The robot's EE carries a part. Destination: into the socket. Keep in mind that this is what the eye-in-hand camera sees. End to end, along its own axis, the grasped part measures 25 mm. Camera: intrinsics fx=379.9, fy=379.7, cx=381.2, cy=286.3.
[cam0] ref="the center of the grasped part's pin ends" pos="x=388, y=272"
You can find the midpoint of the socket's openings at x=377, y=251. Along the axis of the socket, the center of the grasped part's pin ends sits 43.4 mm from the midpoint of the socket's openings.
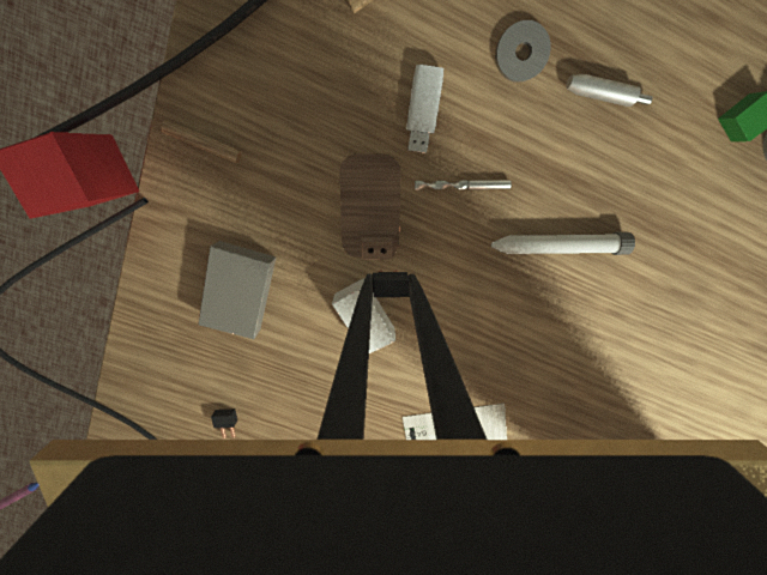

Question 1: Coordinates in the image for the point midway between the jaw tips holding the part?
x=390, y=282
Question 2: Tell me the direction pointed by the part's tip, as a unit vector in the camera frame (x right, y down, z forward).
[-0.05, -0.34, 0.94]
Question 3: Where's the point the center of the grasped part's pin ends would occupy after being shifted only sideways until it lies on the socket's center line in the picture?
x=376, y=272
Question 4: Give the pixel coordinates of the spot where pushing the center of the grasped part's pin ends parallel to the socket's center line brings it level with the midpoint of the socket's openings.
x=387, y=251
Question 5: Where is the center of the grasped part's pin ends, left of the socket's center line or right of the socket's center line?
right
